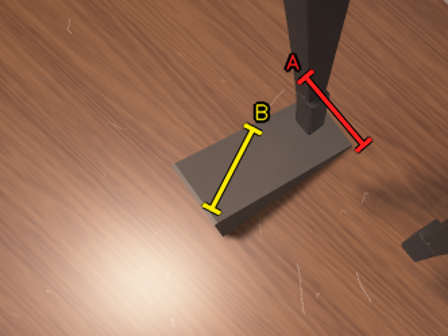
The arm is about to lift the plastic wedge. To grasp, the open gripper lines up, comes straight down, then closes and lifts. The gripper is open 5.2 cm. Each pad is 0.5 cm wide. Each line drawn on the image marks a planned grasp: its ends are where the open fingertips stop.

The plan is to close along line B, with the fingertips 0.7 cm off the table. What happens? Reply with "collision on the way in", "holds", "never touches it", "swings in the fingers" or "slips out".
collision on the way in
